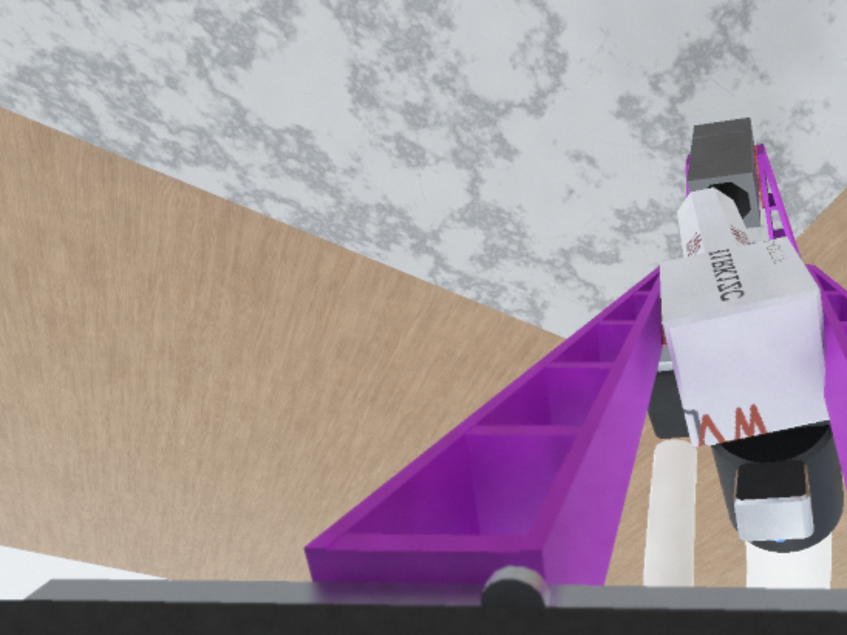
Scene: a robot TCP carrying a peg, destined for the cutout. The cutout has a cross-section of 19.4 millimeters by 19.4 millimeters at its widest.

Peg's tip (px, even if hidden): [707, 215]
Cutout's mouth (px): [724, 204]
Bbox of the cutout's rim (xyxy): [698, 182, 750, 225]
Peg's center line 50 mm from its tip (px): [724, 273]
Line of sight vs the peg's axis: 18.2 degrees
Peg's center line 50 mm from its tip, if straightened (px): [699, 318]
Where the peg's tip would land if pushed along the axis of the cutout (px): [709, 174]

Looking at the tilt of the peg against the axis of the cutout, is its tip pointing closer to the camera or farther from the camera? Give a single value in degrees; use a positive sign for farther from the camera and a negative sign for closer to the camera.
17.0

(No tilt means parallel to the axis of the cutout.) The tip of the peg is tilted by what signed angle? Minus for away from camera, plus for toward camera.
-17.0°

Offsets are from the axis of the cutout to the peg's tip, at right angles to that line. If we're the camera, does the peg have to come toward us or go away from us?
away from us

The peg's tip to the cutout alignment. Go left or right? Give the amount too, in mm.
Right, 6.2 mm

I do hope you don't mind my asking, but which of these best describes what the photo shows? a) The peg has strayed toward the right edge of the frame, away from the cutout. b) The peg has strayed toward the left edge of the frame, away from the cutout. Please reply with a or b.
b

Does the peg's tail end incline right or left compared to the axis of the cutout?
Right

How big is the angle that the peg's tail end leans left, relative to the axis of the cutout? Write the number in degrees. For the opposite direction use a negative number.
-6.7
